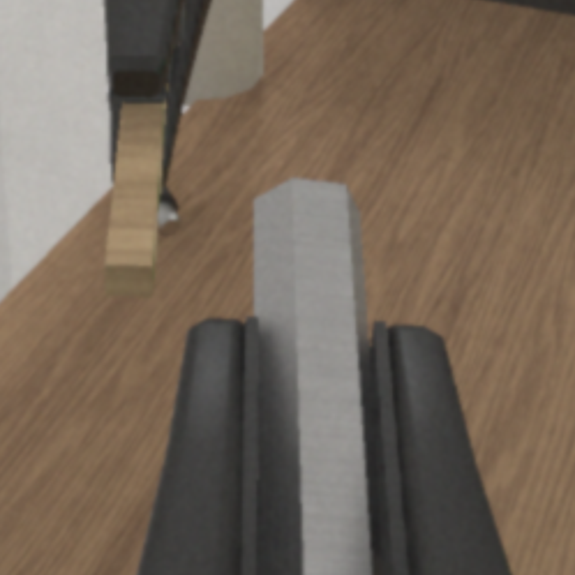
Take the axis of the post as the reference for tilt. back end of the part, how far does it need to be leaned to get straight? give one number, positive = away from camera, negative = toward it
-14°
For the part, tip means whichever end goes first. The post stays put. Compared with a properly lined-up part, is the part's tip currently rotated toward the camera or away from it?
The tip is rotated 14° toward the camera.
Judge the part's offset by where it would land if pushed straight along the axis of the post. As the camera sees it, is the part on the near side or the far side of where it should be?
the near side
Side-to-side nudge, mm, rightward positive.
-22.8 mm
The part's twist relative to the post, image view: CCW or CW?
CW
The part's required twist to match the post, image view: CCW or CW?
CCW
